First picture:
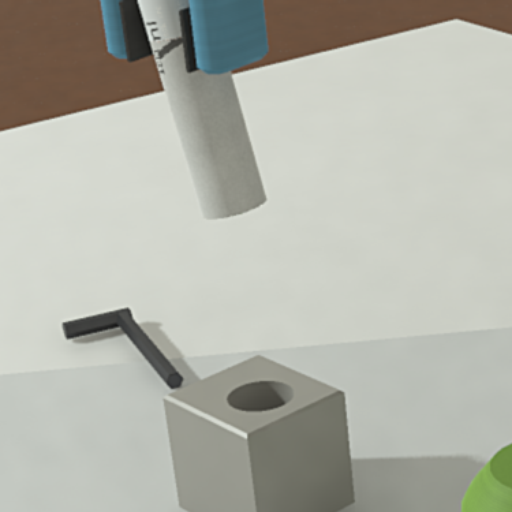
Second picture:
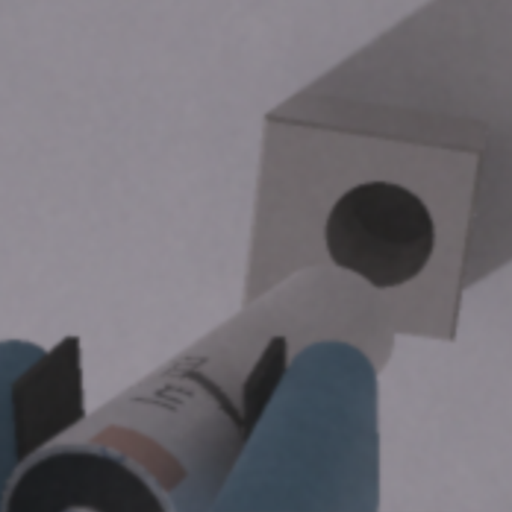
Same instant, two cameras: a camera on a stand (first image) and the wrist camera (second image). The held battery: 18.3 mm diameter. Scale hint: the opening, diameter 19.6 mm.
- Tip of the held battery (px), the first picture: (235, 208)
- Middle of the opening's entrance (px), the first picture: (260, 396)
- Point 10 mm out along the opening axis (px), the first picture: (257, 365)
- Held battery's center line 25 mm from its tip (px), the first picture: (209, 120)
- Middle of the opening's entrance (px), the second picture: (380, 235)
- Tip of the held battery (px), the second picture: (331, 328)
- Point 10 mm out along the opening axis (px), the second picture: (374, 247)
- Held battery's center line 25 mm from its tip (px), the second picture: (260, 389)
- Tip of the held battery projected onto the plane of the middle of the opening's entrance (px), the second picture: (375, 237)
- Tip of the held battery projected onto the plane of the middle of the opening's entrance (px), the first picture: (257, 396)
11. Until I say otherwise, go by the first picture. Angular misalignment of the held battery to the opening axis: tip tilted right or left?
Right
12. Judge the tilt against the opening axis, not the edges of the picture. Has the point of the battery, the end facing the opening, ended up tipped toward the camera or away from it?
Toward the camera
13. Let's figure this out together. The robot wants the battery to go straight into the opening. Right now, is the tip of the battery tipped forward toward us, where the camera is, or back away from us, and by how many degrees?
Forward toward us, 8 degrees.
